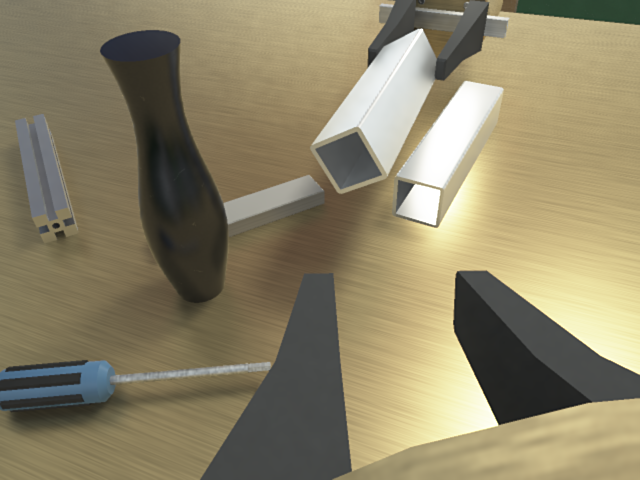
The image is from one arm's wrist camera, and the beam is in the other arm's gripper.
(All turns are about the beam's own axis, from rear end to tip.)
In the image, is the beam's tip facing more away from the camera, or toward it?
toward
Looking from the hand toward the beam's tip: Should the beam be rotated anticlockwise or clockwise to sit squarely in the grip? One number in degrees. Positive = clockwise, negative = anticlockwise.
-32
